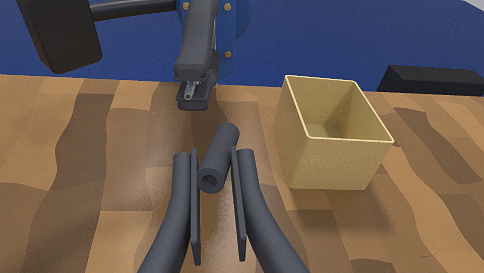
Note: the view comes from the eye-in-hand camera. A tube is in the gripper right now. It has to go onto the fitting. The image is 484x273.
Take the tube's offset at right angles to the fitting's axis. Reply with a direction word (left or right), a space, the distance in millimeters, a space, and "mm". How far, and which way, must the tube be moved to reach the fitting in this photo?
left 20.8 mm
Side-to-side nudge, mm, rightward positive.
-20.8 mm
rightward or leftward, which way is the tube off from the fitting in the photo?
rightward
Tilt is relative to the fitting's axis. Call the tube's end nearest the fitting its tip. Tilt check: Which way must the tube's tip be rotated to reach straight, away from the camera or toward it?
The tip must be rotated 8° toward the camera.
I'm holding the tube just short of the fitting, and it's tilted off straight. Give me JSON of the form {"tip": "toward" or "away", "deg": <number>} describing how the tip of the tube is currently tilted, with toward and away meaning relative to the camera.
{"tip": "away", "deg": 8}
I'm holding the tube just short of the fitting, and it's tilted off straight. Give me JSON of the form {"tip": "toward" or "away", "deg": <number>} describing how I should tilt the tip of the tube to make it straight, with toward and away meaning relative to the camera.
{"tip": "toward", "deg": 8}
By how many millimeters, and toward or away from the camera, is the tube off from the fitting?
3.4 mm away from the camera.
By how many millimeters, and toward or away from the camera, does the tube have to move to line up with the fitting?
3.4 mm toward the camera.
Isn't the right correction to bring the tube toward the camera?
Yes
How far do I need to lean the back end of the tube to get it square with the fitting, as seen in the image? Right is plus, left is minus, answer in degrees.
9°
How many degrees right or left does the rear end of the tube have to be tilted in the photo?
9° right.
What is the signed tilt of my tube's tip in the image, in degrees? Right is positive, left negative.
9°
